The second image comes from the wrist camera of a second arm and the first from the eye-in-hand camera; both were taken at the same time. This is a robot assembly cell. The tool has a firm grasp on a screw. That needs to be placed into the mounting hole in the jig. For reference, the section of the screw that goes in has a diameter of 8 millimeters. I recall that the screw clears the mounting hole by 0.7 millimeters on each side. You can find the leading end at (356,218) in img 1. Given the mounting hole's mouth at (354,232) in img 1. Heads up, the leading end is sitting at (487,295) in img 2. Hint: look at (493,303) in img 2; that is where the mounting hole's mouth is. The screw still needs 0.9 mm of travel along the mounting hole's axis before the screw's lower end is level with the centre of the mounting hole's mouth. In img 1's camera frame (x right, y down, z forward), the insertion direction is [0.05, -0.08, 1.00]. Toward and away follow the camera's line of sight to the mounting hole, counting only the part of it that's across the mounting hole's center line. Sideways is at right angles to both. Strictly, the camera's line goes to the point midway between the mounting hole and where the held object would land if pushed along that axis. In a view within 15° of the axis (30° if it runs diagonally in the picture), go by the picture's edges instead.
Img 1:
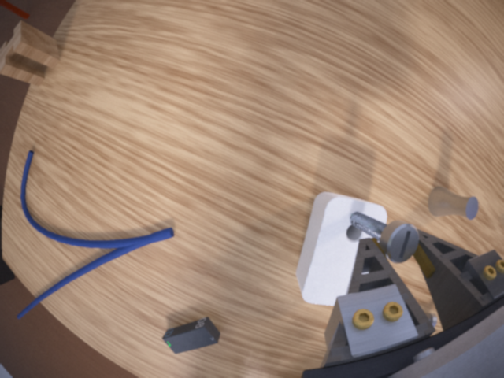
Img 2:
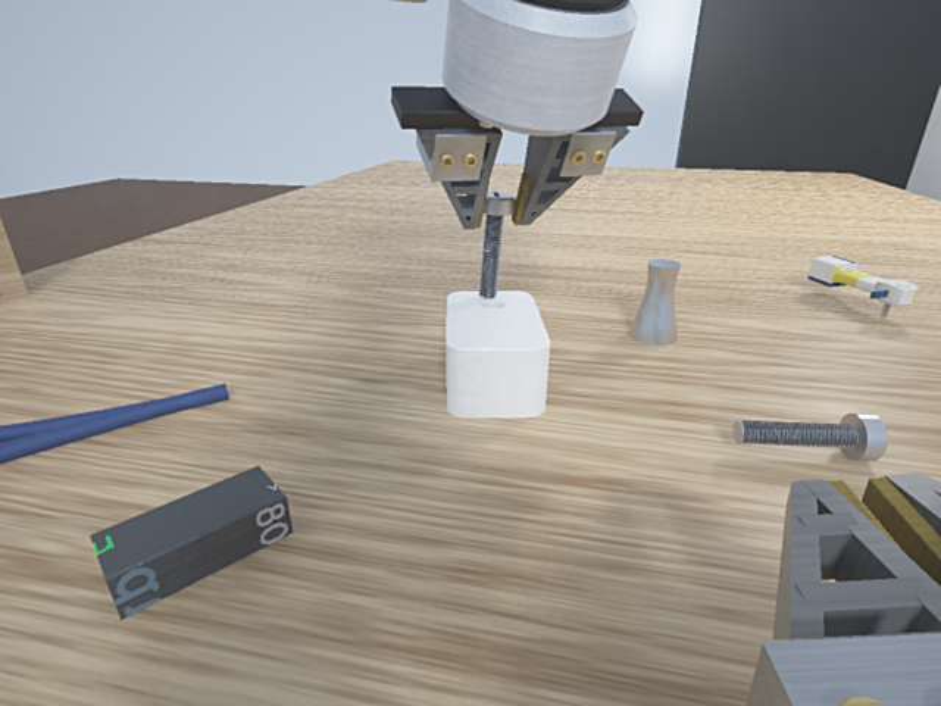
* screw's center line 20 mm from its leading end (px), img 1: (375,228)
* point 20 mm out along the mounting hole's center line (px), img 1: (371,243)
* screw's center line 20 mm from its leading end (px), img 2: (491,250)
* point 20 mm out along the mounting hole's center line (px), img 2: (494,257)
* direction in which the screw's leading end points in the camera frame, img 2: [-0.07, 0.90, 0.44]
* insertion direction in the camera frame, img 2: [0.00, 0.90, 0.43]
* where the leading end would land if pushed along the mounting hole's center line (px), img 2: (487,297)
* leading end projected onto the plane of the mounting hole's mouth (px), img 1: (355,218)

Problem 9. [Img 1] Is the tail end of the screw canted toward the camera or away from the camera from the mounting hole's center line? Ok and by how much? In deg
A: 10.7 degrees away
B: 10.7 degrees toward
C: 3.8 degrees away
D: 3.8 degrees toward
C

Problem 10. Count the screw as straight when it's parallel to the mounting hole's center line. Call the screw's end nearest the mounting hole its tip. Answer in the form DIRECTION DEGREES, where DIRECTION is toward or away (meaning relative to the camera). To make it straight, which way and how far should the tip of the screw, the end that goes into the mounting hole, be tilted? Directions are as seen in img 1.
away 3.8

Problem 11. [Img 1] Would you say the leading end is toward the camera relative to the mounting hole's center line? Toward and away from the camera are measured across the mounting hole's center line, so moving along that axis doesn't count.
yes

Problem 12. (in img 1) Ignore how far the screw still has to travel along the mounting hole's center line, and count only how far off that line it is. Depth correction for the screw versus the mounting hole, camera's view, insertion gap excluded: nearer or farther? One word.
farther
